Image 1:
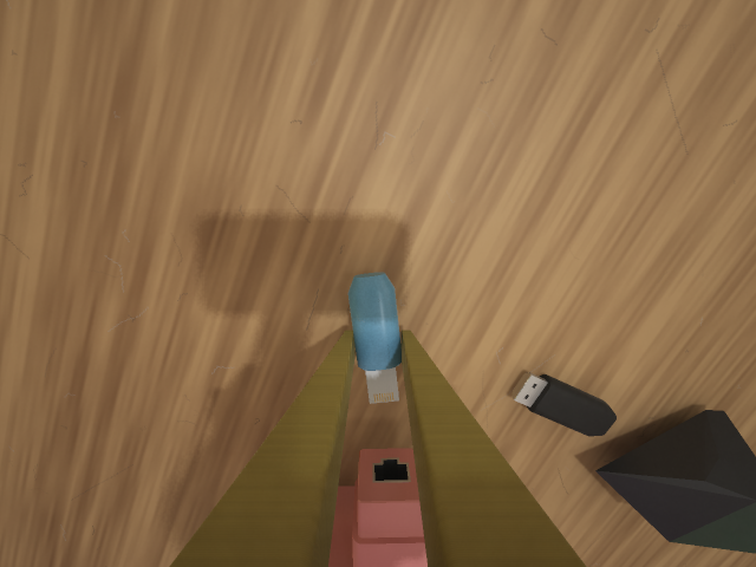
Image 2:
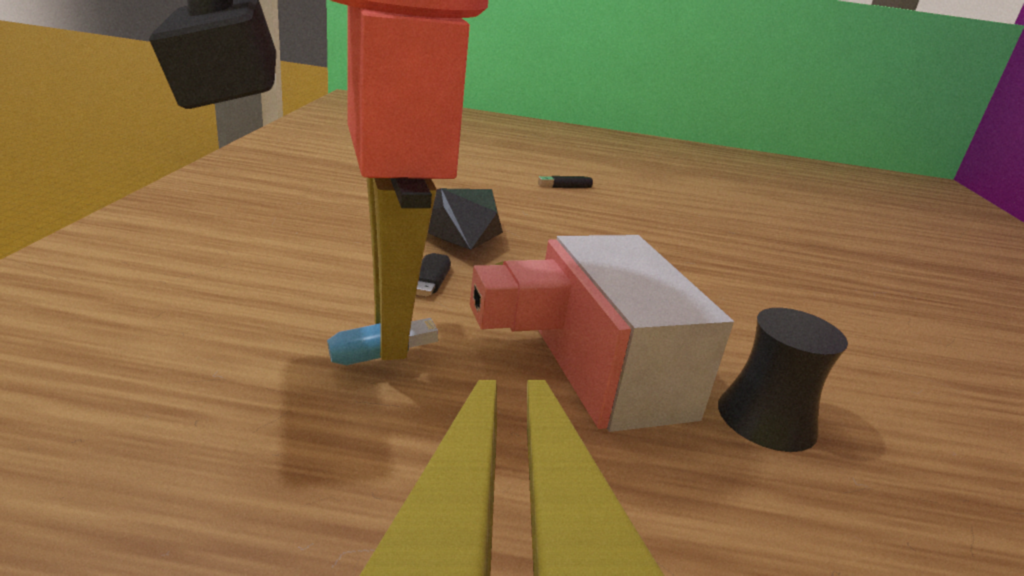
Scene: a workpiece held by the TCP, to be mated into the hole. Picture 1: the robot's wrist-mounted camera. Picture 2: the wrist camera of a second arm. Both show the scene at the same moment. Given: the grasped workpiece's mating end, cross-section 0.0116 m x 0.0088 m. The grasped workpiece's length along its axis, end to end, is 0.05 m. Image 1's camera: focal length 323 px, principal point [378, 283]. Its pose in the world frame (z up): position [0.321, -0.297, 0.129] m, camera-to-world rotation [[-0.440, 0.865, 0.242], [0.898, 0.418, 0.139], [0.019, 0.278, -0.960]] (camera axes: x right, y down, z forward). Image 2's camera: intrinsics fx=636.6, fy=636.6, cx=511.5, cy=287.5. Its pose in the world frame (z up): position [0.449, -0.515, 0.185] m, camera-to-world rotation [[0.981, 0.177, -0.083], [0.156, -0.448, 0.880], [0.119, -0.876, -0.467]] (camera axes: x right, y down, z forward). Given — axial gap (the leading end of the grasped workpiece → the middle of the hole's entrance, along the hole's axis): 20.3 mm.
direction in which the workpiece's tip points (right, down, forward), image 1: [0.11, 0.98, 0.18]
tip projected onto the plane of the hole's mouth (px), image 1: [384, 440]
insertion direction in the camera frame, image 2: [0.95, -0.04, 0.31]
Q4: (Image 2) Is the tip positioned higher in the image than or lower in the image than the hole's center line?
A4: lower
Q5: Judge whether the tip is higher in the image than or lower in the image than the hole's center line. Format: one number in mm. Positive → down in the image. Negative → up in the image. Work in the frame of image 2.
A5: +14.6
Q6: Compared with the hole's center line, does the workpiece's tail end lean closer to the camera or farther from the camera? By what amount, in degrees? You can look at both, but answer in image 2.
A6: 3 deg closer
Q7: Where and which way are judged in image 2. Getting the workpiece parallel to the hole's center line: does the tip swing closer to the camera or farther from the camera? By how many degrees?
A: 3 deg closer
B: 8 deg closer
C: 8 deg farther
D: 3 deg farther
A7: A
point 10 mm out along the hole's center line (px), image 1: [391, 450]
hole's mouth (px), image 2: [477, 297]
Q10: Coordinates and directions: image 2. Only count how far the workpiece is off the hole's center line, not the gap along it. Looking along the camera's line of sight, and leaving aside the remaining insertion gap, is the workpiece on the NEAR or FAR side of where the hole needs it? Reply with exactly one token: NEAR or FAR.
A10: FAR
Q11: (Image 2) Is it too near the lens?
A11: No
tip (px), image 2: [434, 329]
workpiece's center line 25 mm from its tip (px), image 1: [377, 338]
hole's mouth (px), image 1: [391, 472]
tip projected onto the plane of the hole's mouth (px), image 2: [475, 327]
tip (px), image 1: [384, 398]
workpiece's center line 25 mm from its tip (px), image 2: [383, 340]
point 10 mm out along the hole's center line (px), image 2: [457, 298]
